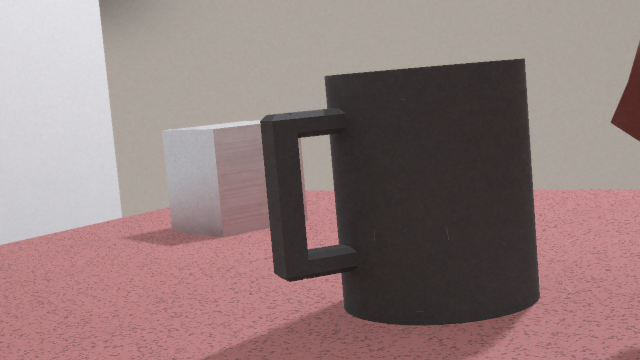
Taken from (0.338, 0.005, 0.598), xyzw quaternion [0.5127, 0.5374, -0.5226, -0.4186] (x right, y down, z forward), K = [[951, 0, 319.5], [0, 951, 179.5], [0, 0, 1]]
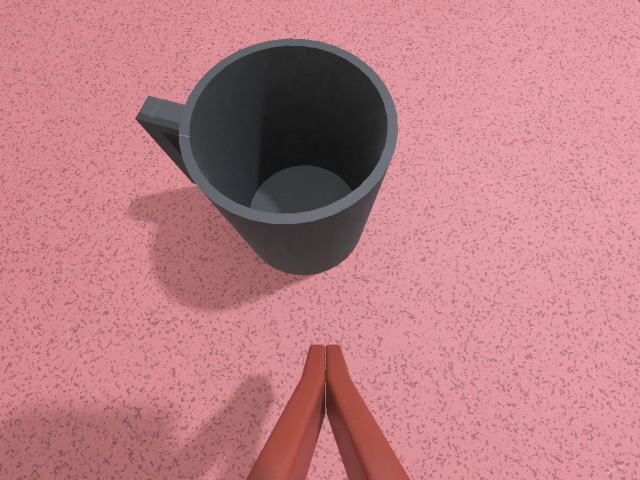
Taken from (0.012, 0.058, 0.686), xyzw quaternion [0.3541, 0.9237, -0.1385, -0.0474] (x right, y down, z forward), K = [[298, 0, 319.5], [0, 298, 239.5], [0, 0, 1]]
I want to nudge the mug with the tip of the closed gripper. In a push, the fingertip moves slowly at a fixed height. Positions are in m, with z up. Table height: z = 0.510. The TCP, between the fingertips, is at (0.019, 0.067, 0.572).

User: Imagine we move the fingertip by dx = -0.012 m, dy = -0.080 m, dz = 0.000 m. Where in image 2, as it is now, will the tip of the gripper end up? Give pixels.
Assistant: (219, 190)

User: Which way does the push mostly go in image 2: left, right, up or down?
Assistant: up

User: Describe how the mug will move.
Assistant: It slides, and turns clockwise by about 25° (seen from above).
